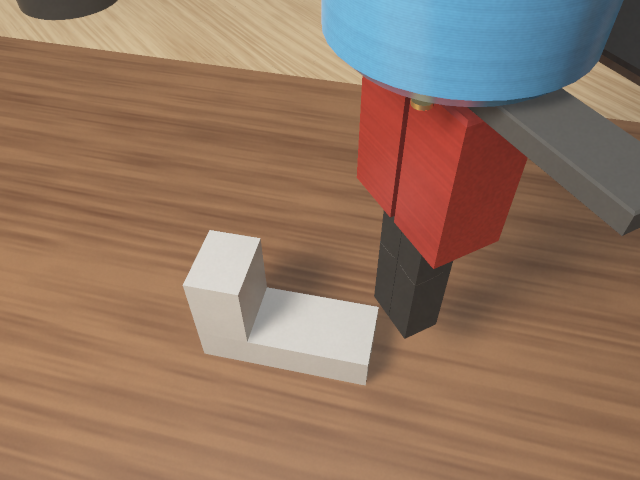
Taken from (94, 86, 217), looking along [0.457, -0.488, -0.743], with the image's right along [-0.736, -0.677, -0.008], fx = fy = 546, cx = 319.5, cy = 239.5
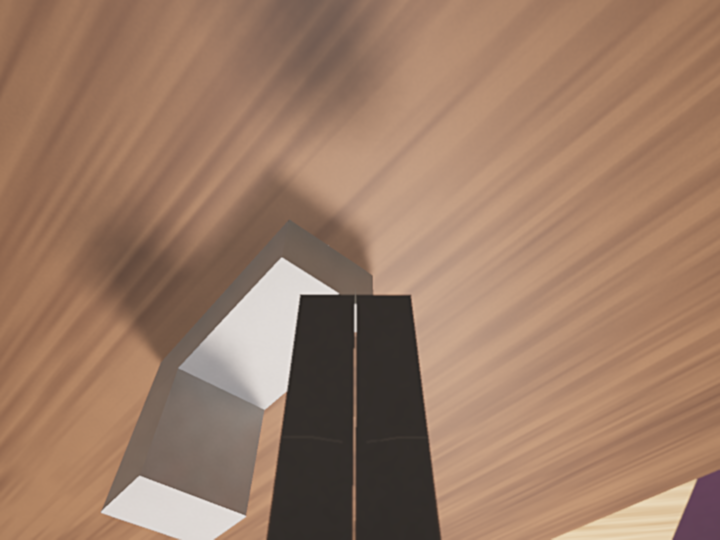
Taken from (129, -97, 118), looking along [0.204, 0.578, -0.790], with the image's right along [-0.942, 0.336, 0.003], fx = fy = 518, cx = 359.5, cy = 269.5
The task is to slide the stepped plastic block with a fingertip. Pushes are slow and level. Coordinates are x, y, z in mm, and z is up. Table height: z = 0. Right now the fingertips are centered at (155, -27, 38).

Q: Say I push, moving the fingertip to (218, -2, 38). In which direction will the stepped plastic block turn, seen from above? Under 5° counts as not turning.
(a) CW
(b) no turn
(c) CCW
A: c
